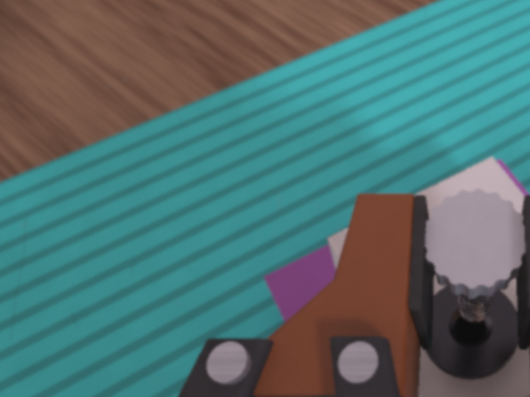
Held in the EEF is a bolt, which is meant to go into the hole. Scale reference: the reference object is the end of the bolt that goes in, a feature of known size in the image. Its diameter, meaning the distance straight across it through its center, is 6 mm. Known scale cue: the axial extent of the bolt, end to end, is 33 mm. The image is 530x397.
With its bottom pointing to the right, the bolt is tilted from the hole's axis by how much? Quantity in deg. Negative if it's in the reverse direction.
2
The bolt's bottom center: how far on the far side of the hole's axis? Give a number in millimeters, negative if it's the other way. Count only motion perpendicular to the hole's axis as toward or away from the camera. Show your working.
Bottom at (475, 305), hole at (470, 325)
Gap along the axis ≈ 7.6 mm
Pushed straight in, it lands at (473, 322)
Its miss has a component of 3.4 px further from the camera
Scale that way ≈ 5.07 px/mm
Offset = 3.4 / 5.07 = 0.7 mm
Final answer: 0.7
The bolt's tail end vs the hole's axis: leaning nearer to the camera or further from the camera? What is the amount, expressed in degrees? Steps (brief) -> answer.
Bottom at (475, 305)
30 mm back along its center line: (475, 245)
If it were straight, that would be at (484, 218)
The difference has a component of 26.4 px nearer to the camera
At about 6.13 px/mm, that's 26.4 / 6.13 = 4.3 mm
Its tail end leans asin(4.3 / 30) = 8° that way, so its bottom points further from the camera
Final answer: Nearer, 8 degrees
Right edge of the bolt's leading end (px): (491, 307)
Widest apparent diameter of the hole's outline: 33 px
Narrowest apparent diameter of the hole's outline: 31 px
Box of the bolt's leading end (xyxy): [459, 290, 491, 321]
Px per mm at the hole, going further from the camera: 5.1
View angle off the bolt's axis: 16 degrees
